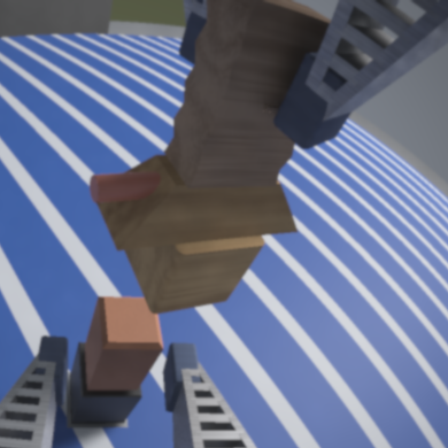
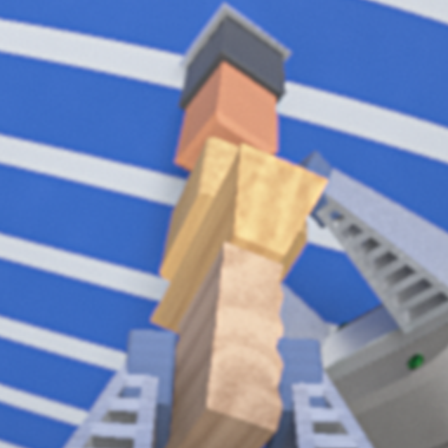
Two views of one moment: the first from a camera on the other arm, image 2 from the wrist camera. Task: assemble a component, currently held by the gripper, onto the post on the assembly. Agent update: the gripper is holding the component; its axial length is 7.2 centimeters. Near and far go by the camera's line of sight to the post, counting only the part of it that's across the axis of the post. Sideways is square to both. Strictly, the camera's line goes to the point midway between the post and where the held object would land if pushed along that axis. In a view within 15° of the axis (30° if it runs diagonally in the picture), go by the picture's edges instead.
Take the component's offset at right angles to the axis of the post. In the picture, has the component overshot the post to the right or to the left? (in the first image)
It has overshot to the right.
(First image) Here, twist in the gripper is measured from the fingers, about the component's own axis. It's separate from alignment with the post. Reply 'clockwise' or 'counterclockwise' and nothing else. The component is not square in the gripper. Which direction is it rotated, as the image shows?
clockwise
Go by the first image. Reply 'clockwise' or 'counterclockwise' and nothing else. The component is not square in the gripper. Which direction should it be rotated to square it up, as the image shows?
counterclockwise
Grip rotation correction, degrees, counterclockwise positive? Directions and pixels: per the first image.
+20°
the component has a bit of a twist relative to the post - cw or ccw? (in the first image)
ccw
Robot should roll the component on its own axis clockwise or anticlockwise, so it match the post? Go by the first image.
clockwise
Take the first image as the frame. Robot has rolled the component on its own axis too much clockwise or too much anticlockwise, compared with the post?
anticlockwise
